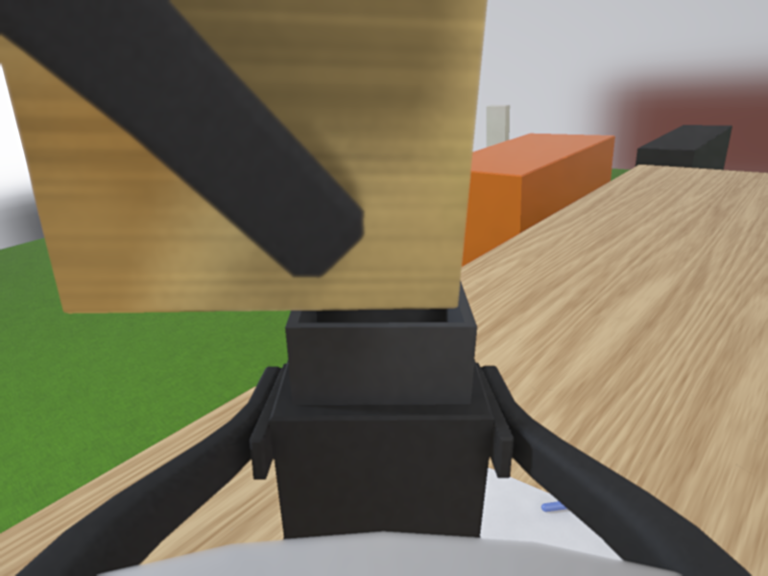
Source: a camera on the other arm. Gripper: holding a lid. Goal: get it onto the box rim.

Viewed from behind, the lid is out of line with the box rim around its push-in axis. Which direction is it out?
Counterclockwise
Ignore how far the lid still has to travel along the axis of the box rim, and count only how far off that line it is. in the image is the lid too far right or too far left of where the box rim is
too far left
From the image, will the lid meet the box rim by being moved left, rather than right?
No
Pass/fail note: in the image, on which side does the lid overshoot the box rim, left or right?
Left
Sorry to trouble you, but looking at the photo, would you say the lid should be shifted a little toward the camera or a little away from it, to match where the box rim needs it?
away
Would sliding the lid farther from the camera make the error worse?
No
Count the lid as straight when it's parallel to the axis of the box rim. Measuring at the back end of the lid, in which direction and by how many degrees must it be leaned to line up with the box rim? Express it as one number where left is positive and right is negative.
+2°
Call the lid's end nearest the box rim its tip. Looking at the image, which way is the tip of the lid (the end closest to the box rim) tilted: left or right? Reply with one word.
left
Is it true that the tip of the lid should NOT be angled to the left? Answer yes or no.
yes
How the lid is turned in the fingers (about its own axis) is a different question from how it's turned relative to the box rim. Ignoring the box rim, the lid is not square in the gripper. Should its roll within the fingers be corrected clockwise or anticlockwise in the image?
Anticlockwise
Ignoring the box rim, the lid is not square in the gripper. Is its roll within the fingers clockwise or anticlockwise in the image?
Clockwise
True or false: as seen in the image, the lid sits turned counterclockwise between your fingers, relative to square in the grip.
False
